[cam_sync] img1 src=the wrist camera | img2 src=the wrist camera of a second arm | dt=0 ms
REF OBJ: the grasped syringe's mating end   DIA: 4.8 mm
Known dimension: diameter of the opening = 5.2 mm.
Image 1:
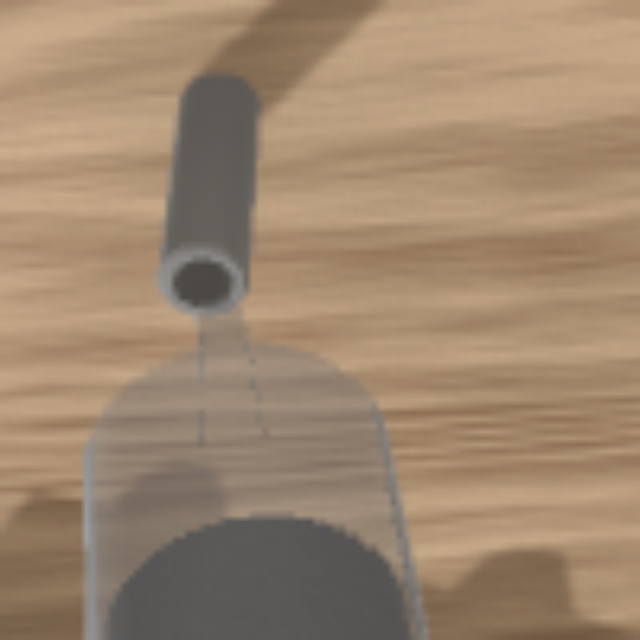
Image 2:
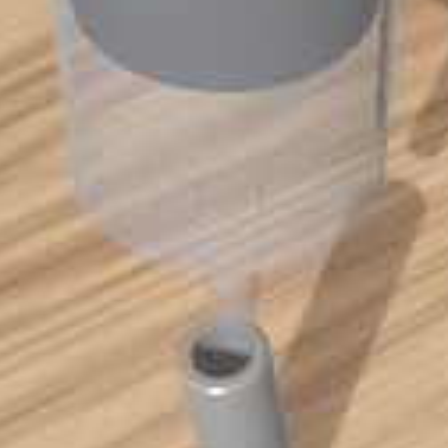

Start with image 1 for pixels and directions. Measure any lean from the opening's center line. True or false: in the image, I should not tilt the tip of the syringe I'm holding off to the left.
True

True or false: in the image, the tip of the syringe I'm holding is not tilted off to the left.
False

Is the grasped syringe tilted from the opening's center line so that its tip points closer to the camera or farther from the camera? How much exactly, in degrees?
farther, 1.4 degrees
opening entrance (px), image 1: (203, 283)
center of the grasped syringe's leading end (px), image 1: (219, 317)
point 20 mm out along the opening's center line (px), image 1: (187, 451)
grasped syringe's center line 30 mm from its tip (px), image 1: (251, 588)
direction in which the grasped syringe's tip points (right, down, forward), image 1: [-0.12, -0.45, 0.89]
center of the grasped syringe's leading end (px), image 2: (232, 308)
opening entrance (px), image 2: (222, 352)
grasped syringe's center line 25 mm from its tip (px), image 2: (228, 81)
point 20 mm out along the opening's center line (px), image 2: (185, 195)
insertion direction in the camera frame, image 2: [0.00, 0.65, 0.76]
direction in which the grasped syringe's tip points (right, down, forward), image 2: [-0.10, 0.69, 0.71]
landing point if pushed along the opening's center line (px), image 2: (240, 342)
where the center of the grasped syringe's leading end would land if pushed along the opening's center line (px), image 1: (222, 281)
